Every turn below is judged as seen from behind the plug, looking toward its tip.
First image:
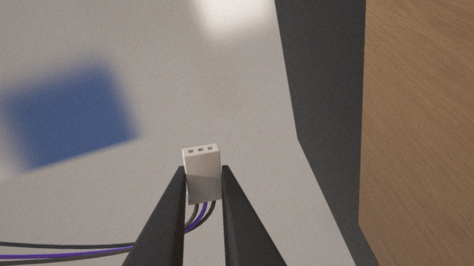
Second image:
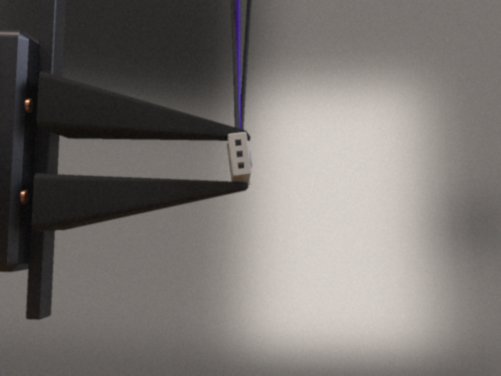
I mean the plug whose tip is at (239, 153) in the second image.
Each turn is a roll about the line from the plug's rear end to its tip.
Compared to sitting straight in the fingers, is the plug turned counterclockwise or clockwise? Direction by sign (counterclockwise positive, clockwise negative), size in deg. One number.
-9
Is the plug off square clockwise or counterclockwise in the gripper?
clockwise
